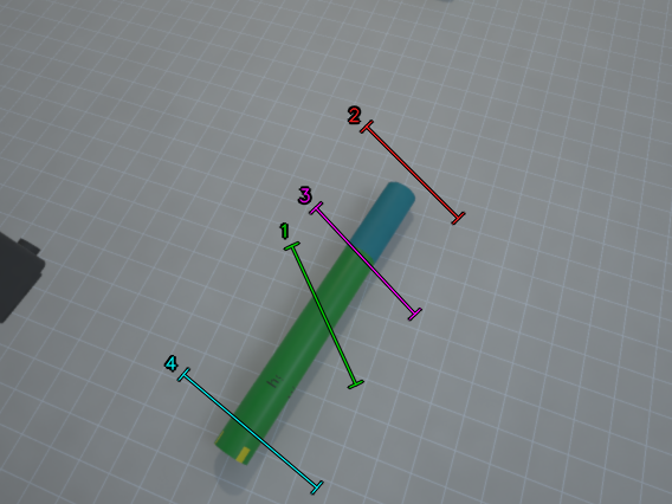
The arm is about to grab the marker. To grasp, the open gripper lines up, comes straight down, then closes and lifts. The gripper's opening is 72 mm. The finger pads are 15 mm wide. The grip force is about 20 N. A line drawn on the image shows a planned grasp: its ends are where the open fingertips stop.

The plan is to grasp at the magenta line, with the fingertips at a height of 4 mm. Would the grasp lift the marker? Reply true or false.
true
